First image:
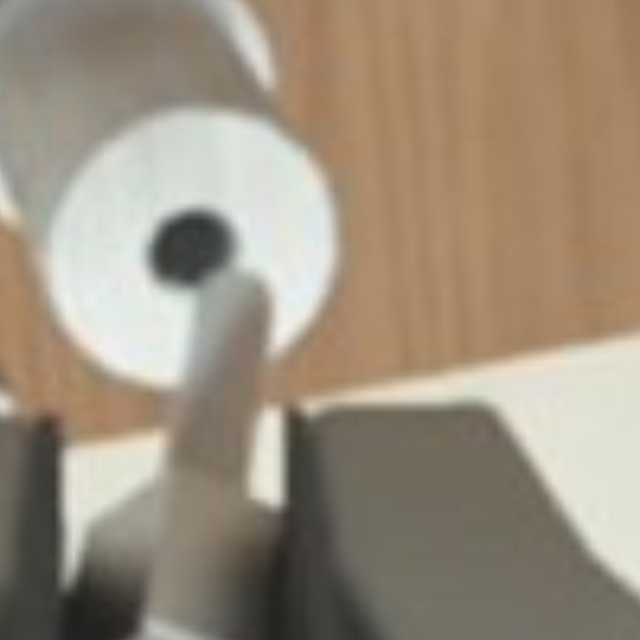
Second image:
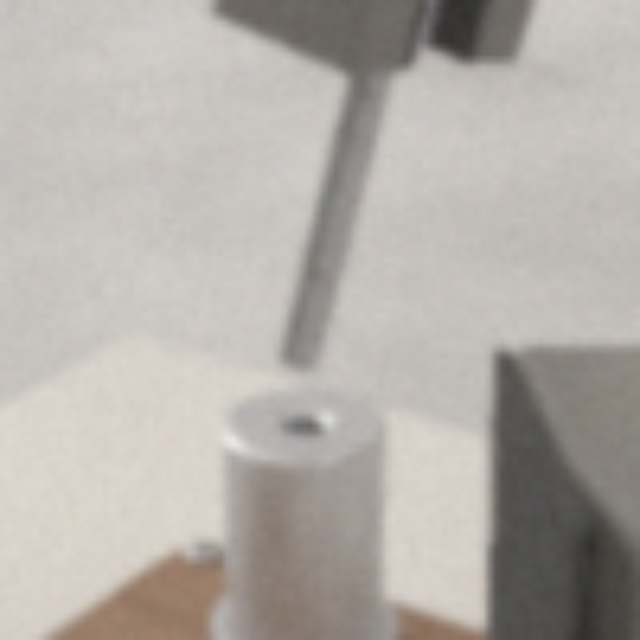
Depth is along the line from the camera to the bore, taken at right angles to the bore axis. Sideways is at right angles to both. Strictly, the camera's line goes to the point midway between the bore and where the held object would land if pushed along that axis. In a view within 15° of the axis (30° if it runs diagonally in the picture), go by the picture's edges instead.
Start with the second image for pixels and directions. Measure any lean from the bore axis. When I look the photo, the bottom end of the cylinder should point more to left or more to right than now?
right
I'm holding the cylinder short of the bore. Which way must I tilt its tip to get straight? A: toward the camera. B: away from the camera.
B
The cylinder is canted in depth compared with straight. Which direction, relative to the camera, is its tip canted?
Toward the camera
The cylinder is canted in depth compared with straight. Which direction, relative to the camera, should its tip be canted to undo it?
Away from the camera
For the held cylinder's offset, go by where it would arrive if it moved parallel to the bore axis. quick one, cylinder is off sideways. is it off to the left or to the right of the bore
to the left
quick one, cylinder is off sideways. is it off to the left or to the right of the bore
to the left
